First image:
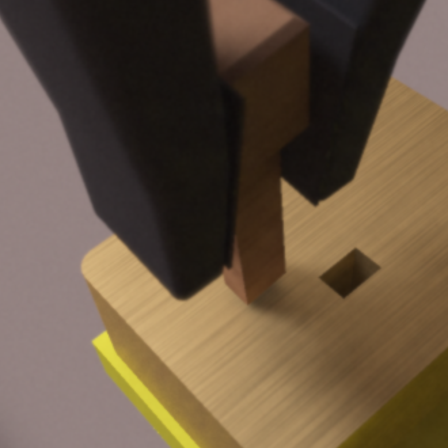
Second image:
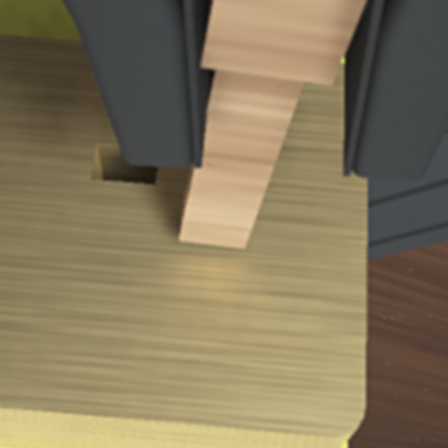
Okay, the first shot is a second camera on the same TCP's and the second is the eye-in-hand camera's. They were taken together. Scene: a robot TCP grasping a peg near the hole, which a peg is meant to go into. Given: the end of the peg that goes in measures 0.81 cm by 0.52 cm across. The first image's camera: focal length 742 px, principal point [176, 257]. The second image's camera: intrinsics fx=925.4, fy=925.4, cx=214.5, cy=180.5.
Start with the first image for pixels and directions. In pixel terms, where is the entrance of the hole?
[349, 272]

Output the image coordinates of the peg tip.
[255, 278]

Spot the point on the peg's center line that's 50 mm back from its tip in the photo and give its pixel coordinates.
[224, 53]

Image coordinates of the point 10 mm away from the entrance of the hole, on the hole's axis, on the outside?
[354, 234]

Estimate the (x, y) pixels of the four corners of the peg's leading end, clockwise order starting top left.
[224, 283], [263, 251], [286, 272], [247, 305]

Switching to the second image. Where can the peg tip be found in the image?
[213, 225]

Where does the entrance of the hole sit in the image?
[125, 163]

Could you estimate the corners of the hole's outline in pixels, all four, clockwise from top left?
[96, 142], [160, 147], [155, 185], [90, 179]

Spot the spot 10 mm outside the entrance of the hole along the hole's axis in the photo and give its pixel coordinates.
[120, 125]

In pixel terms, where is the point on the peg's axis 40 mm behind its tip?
[273, 12]

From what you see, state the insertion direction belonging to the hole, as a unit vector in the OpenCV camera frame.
[-0.03, 0.45, 0.89]

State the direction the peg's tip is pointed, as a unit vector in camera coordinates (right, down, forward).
[-0.13, 0.50, 0.85]

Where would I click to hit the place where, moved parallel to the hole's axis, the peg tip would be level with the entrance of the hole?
[213, 231]

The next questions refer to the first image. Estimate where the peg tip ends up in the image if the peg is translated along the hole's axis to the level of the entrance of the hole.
[255, 284]

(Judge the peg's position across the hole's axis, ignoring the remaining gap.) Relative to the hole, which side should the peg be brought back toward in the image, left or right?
Right

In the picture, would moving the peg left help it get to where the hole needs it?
No

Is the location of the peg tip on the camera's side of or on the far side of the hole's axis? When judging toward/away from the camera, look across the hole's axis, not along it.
camera's side

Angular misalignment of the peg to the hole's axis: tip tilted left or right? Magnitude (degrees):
right, 1°

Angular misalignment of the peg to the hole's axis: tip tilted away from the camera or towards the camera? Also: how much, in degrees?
away, 7°

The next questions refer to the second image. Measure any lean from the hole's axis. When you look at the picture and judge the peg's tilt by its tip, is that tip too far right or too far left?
The tip is too far left.

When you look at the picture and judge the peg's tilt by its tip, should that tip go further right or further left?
The tip should go further right.
